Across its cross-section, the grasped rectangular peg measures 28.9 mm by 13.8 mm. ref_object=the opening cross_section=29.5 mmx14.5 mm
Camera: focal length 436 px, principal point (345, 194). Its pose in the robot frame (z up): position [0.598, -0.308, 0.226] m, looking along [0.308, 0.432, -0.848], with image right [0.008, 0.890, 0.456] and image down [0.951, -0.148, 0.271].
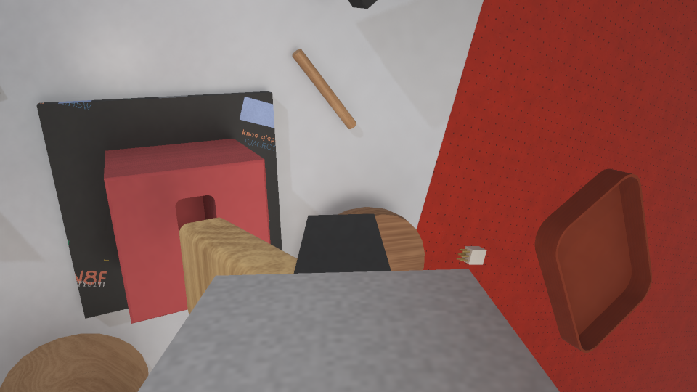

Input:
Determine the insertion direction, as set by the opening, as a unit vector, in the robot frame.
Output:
[0.00, 0.00, -1.00]
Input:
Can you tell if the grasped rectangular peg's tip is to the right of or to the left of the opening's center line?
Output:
Left
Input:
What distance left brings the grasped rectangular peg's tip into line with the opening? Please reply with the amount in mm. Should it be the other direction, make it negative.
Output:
-2.3
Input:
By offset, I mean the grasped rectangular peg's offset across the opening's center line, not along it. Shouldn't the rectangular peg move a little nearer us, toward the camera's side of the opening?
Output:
No
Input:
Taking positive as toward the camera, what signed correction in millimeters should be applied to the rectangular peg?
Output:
-6.9 mm
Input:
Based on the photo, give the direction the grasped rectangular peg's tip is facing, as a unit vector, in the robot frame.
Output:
[0.07, -0.18, -0.98]
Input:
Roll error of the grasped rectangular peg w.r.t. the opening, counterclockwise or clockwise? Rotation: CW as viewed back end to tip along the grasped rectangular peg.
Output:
Clockwise
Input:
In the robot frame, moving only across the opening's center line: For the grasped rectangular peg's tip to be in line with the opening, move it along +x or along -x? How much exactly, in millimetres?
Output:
6.0 mm +x
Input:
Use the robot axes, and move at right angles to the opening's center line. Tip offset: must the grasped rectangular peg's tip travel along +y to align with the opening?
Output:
Yes
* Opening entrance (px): (199, 233)
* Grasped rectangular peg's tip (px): (207, 267)
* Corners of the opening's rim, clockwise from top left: (174, 199), (214, 194), (221, 263), (184, 271)
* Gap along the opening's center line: 43.0 mm
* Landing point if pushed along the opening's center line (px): (186, 220)
